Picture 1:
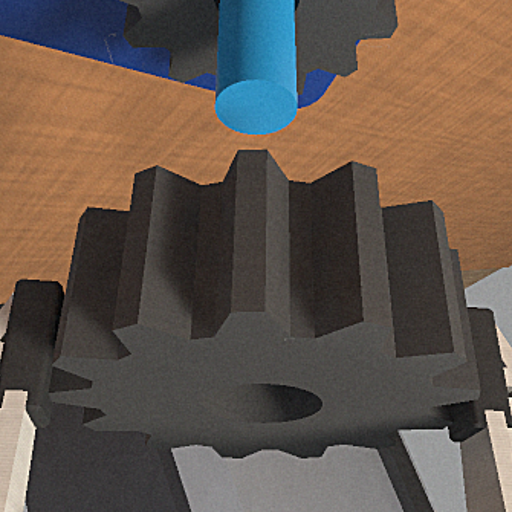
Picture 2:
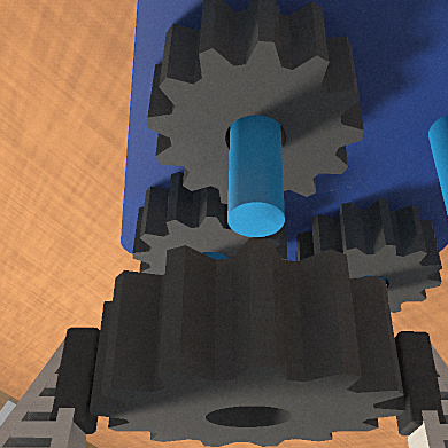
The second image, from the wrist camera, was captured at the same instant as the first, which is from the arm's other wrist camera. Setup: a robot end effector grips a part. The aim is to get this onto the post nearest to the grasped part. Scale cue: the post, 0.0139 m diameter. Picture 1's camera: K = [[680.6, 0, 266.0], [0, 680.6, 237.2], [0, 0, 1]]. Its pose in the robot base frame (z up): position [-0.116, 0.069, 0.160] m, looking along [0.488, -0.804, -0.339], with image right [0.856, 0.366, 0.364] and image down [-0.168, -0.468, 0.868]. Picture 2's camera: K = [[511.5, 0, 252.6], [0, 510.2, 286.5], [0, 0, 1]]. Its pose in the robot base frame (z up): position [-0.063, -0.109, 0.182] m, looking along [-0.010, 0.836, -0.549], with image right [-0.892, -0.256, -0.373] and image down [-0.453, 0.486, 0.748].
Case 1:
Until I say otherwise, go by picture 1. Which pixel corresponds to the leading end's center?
(264, 270)
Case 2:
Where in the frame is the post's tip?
(256, 108)
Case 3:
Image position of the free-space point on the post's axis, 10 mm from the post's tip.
(255, 156)
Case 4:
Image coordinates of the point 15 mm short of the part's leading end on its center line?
(263, 362)
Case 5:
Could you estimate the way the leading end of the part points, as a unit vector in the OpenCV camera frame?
[0.01, -0.85, 0.53]
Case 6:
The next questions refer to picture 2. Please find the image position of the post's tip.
(256, 220)
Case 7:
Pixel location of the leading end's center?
(247, 315)
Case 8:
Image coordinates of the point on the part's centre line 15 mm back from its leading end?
(248, 385)
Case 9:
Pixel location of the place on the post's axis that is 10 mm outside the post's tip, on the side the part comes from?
(256, 254)
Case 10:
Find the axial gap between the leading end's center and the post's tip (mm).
28.1
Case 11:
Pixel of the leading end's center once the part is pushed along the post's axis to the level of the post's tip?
(248, 208)
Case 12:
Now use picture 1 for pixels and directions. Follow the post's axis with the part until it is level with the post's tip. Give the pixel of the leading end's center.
(264, 126)
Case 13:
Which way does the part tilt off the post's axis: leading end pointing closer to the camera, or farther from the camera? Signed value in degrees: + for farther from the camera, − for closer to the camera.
2
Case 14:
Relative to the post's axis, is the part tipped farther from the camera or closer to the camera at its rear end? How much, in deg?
2 deg closer
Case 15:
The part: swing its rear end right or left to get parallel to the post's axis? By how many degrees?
1 deg right
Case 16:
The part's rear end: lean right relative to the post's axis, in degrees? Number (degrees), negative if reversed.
-1
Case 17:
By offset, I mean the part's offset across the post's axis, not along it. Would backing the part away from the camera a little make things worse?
Yes
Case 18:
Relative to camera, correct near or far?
Near
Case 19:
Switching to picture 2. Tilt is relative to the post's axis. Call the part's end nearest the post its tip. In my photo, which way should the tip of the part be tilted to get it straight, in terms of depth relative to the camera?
Away from the camera
